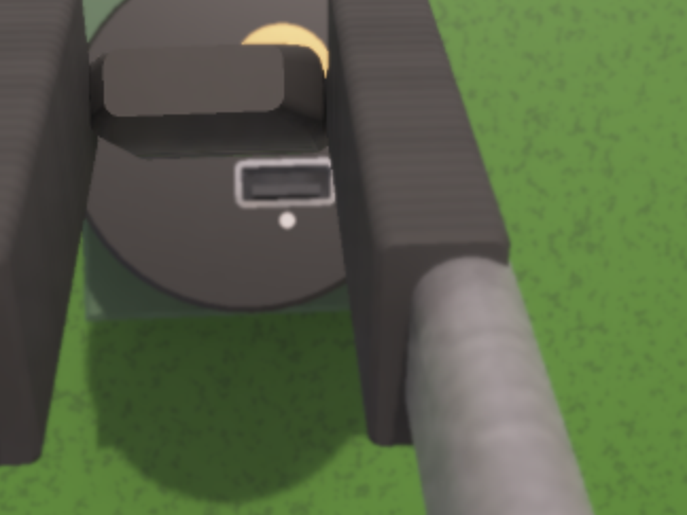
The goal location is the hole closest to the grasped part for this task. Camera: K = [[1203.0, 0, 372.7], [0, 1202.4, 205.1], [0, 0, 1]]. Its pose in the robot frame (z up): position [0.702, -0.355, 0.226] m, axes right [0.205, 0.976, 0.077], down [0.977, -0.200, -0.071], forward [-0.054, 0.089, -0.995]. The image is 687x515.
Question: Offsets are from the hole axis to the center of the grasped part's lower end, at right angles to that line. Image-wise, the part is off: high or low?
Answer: High

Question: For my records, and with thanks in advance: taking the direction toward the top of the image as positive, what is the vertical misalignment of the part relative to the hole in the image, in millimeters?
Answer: +1.0 mm

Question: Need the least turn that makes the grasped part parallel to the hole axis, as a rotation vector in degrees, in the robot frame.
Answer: [-5, 1, 0]

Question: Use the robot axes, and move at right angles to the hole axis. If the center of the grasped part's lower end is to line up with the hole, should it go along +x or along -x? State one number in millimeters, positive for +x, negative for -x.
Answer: 1.8

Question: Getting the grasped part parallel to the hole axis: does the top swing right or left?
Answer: right

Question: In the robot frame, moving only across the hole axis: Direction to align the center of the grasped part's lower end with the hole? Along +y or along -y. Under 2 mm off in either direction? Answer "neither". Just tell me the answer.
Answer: +y

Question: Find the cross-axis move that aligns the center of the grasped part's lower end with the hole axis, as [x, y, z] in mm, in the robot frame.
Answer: [1.8, 4.1, 0.0]

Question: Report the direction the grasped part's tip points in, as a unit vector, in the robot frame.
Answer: [0.02, 0.09, -1.00]
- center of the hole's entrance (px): (286, 182)
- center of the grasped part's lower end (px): (245, 135)
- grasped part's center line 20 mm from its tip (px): (218, 106)
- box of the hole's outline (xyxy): [240, 163, 331, 202]
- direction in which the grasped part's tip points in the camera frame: [0.01, 0.07, 1.00]
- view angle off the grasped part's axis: 10°

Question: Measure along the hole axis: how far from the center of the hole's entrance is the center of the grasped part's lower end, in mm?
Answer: Unclear when looking along the axis: about 39 to 56 mm. A look from the side would help.
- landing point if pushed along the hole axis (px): (254, 175)
